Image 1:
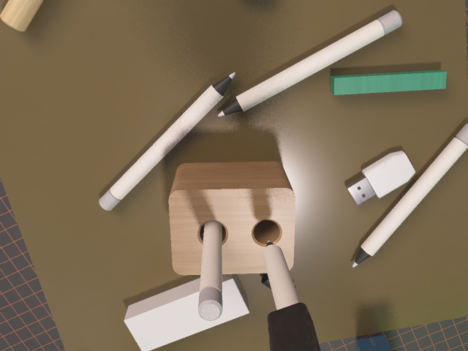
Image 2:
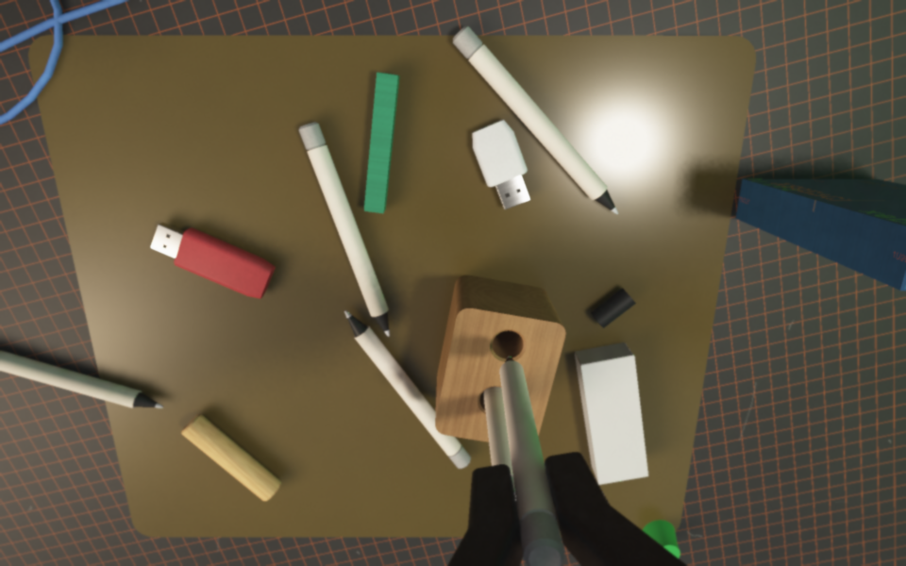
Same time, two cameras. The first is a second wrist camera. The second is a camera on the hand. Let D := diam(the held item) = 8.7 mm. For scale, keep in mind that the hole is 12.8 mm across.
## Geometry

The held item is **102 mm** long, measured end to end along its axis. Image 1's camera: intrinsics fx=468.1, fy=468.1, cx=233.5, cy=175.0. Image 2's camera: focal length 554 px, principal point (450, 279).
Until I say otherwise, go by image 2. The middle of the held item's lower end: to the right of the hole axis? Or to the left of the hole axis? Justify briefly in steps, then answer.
Leading end at (508, 356), hole at (508, 345)
Gap along the axis ≈ 10.0 mm
Pushed straight in, it lands at (506, 345)
Its miss has a component of 1.6 px to the left
Scale that way ≈ 2.48 px/mm
Offset = 1.6 / 2.48 = 0.6 mm
Answer: Left
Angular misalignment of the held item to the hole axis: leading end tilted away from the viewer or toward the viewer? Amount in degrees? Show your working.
Leading end at (508, 356)
50 mm back along its center line: (521, 426)
If it were straight, that would be at (525, 431)
The difference has a component of 5.9 px toward the viewer
At about 2.85 px/mm, that's 5.9 / 2.85 = 2.1 mm
Its rear end leans asin(2.1 / 50) = 2° that way, so its leading end points away from the viewer
Answer: Away, 2 degrees
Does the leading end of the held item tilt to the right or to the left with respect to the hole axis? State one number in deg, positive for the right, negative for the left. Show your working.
Leading end at (508, 356)
50 mm back along its center line: (521, 426)
If it were straight, that would be at (525, 431)
The difference has a component of 3.2 px to the left
At about 3.32 px/mm, that's 3.2 / 3.32 = 1.0 mm
Its rear end leans asin(1.0 / 50) = 1° that way, so its leading end points to the right
Answer: 1
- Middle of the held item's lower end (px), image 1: (268, 241)
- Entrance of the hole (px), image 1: (266, 233)
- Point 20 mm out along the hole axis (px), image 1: (271, 252)
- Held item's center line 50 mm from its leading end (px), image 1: (286, 299)
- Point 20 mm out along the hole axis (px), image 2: (513, 369)
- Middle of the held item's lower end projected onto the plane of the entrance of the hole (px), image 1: (266, 231)
